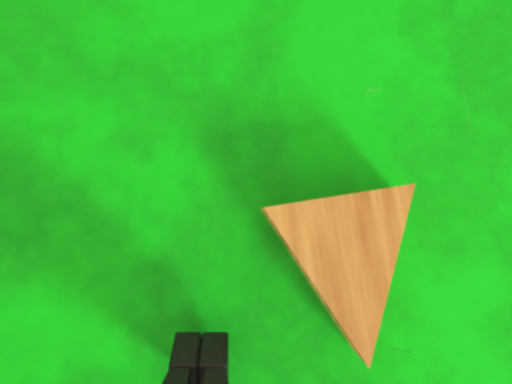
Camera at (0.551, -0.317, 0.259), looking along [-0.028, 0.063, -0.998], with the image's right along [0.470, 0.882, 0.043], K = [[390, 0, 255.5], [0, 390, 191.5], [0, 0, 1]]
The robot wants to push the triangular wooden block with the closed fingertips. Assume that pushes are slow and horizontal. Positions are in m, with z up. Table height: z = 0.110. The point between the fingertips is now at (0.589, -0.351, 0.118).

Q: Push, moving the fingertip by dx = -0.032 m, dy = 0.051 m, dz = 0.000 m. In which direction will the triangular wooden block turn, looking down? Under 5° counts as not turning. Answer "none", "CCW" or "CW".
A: CW

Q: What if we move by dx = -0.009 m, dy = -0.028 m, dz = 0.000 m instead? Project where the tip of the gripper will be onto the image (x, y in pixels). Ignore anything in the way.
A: (119, 368)
